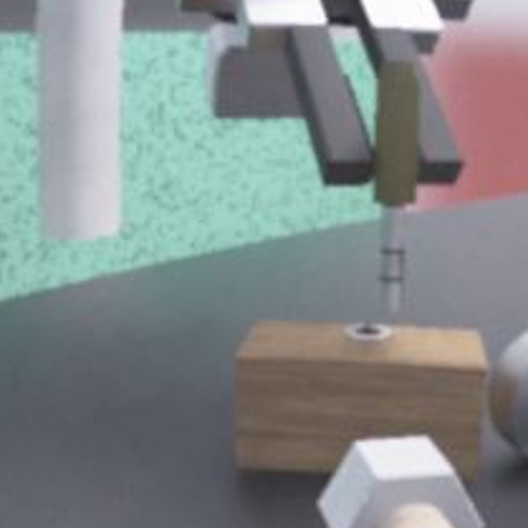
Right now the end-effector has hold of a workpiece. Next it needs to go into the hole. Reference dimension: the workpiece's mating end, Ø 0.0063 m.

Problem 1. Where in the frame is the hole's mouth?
[368, 331]
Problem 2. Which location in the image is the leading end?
[390, 311]
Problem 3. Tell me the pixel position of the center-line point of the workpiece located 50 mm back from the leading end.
[396, 127]
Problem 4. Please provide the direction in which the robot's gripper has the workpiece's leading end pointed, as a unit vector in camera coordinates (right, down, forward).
[-0.03, 0.91, 0.42]
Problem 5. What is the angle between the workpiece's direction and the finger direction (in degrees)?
51°
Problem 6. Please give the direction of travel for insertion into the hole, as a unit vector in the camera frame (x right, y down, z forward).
[-0.04, 0.91, 0.41]
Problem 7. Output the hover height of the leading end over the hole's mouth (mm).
8 mm
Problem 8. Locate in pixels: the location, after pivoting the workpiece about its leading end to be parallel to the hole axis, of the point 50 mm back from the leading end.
[398, 127]
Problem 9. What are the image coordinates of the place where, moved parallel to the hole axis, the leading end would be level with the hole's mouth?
[389, 337]
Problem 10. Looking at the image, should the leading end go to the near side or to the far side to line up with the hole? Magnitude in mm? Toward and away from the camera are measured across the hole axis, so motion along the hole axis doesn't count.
Hard to tell from this view: probably between 4 mm to the far side and 15 mm to the far side. I'd look again from closer, or from another side.
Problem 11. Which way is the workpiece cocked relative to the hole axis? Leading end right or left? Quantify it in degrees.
0°
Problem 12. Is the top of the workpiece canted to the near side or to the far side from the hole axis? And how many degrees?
0°
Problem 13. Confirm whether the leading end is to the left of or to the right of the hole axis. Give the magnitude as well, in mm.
Right, 6 mm
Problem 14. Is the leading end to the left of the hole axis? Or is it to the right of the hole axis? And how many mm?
Right, 6 mm
